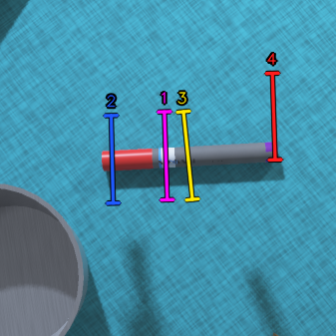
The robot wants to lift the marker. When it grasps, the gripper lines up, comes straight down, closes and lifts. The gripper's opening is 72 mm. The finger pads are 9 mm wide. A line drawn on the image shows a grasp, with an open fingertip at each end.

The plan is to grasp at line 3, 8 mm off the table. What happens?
It's held firmly, and lifts cleanly.
